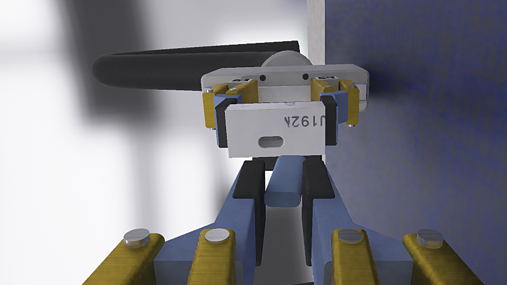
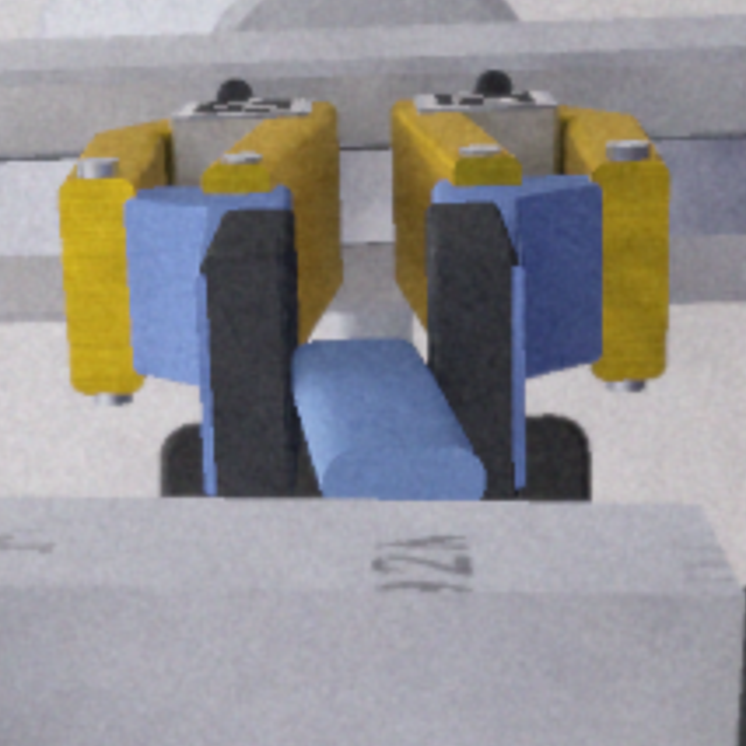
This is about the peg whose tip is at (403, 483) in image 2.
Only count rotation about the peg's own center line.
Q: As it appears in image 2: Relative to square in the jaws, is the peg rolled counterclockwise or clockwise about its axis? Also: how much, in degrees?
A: Clockwise, 2 degrees
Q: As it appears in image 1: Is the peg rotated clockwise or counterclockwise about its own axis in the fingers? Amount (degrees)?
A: Counterclockwise, 2 degrees
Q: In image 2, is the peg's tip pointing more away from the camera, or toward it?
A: Toward
